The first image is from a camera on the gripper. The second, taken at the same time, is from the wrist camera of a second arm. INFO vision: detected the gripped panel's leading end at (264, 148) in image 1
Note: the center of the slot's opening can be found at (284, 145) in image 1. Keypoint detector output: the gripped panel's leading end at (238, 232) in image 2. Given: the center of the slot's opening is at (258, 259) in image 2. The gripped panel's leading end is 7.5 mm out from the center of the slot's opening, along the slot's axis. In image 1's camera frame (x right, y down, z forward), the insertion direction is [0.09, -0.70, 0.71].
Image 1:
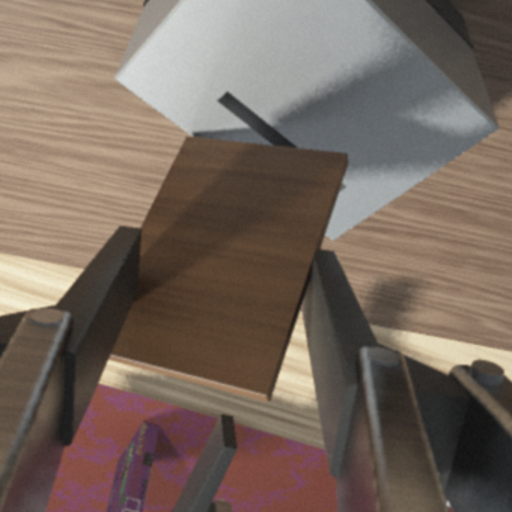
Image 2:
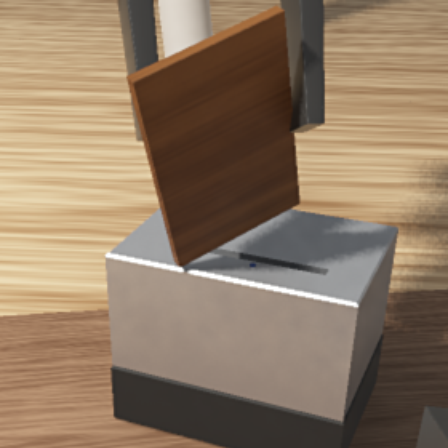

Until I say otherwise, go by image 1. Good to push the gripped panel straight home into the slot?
Not yet. Tilt the gripped panel's back end 14 degrees right and 14 degrees toward the camera, pivoting on its leading end. Roll it 52 degrees clockwise, as seen from its back end. Move the gripped panel 5.2 mm right and 4.3 mm away from the camera. Then push it straight in.
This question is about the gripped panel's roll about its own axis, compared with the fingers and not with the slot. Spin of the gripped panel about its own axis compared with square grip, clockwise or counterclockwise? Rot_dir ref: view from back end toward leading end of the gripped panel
counterclockwise
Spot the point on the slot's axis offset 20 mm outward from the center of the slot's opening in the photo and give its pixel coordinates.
(282, 195)
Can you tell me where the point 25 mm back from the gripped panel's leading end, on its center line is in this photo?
(231, 227)
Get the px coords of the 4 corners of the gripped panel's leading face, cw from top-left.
(186, 135), (347, 152), (349, 162), (190, 144)
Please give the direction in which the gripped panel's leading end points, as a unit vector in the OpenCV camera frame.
[0.33, -0.81, 0.48]
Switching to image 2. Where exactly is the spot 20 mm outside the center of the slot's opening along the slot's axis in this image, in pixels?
(261, 197)
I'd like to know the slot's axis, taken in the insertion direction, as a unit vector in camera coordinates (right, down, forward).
[-0.01, 0.82, 0.58]
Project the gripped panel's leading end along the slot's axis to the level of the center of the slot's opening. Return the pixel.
(237, 255)
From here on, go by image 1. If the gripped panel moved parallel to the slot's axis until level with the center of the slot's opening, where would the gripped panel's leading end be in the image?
(266, 131)
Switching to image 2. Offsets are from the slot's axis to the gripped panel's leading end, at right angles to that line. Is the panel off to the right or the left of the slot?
It's off to the left.
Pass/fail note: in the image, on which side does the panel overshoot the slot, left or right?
Left
